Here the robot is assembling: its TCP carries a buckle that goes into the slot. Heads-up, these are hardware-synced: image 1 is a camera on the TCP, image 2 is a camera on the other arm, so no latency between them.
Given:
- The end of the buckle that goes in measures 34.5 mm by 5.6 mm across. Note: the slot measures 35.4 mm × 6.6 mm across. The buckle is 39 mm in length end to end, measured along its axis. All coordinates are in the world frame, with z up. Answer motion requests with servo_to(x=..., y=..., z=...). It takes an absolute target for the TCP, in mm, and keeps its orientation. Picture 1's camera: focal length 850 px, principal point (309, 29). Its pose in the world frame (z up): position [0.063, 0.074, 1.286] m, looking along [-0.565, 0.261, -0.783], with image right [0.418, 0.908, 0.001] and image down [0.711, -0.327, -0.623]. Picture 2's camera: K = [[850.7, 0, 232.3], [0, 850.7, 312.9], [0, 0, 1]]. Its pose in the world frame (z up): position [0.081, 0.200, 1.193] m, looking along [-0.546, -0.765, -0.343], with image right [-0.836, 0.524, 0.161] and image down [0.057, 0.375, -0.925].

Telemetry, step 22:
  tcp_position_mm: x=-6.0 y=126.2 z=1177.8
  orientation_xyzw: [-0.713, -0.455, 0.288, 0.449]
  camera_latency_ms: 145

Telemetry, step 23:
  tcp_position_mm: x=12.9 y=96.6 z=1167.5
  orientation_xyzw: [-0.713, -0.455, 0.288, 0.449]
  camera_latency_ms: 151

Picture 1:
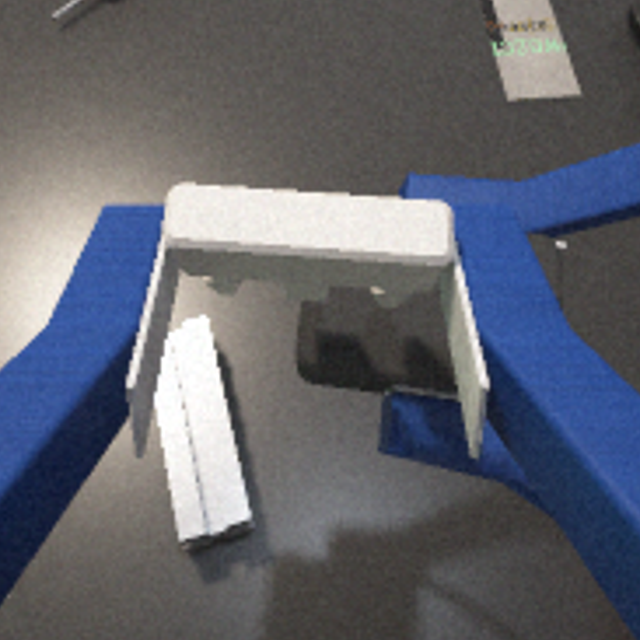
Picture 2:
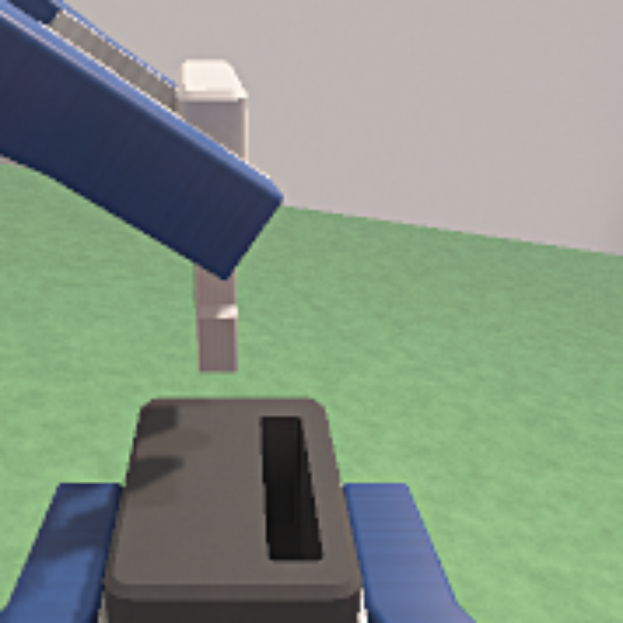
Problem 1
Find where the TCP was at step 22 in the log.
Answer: x=-6.0 y=126.2 z=1177.8
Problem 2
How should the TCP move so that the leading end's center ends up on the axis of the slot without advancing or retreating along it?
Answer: servo_to(x=16.8, y=122.4, z=1168.6)
